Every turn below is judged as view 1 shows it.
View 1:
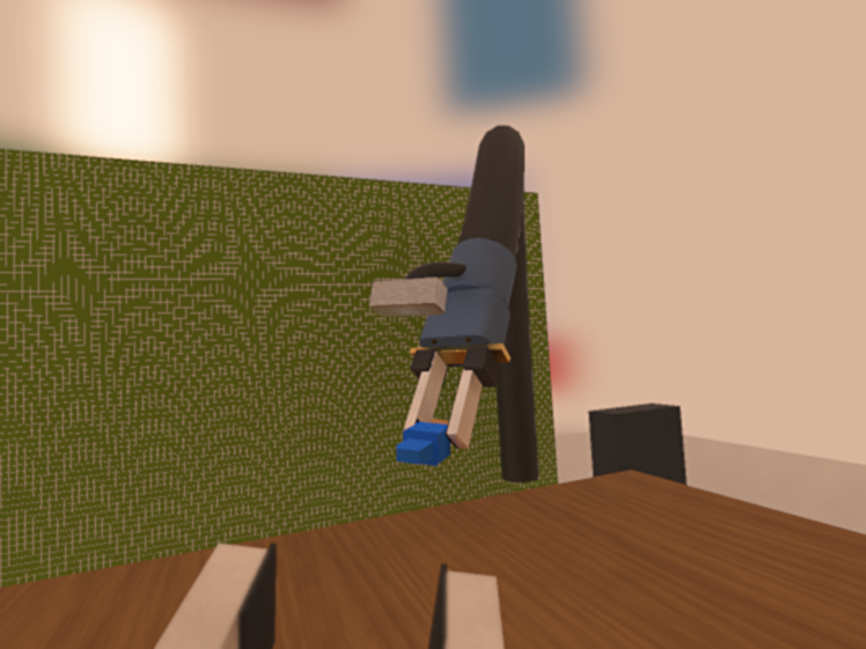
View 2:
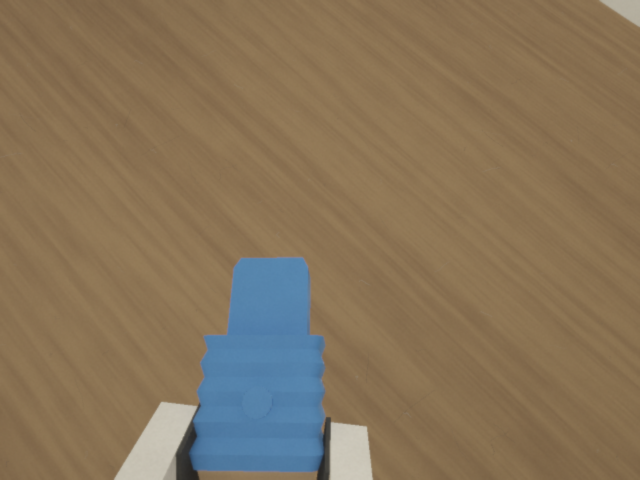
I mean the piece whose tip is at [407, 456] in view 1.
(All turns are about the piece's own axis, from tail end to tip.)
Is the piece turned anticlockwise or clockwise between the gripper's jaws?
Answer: Clockwise
